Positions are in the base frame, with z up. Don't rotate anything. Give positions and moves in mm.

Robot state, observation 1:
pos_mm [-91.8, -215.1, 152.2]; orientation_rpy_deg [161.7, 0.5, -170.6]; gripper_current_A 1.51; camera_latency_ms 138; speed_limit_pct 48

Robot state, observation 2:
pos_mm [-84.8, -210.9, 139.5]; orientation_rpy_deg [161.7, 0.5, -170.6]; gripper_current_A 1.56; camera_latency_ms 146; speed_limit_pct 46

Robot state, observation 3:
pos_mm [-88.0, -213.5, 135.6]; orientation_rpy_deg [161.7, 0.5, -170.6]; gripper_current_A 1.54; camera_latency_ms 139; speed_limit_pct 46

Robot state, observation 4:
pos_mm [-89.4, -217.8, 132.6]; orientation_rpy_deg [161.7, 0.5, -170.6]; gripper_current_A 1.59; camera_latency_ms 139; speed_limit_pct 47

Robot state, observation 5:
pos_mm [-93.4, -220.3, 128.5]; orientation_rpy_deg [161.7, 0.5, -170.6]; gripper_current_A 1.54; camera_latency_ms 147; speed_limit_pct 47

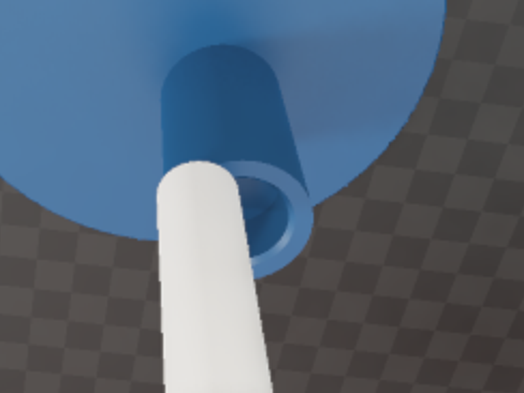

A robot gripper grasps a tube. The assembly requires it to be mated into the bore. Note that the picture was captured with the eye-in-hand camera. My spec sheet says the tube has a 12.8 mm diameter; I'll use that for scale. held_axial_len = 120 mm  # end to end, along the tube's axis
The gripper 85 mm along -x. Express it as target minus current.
[-85.0, 0.0, 0.0]
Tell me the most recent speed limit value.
47%
